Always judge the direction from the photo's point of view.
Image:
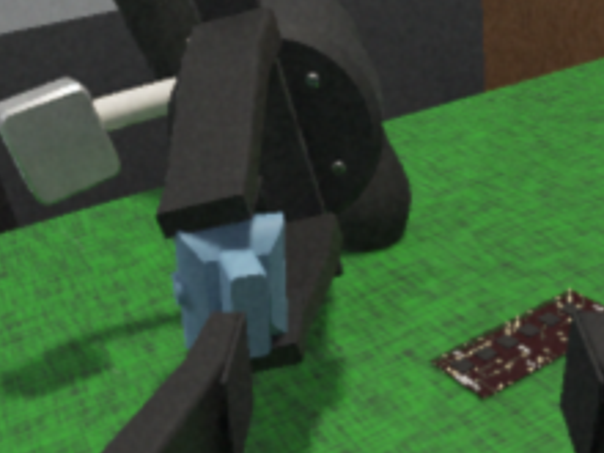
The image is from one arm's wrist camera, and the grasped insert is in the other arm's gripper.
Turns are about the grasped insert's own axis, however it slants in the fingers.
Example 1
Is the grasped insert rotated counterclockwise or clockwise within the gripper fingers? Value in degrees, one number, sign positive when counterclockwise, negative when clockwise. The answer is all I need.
-16
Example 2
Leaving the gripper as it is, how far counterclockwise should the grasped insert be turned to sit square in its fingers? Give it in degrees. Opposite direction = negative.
+16
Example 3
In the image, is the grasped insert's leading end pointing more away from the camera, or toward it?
Toward
